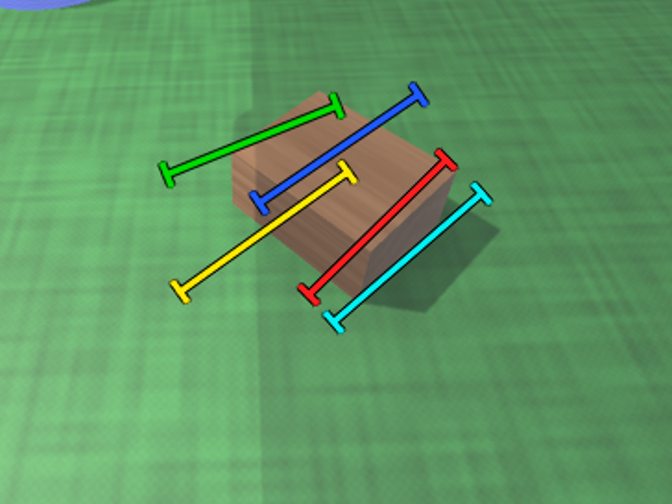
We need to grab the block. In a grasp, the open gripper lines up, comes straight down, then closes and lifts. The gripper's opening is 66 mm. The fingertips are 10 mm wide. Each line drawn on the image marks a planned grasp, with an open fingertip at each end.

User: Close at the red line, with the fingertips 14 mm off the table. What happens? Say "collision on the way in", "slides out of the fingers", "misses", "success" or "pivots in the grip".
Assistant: success
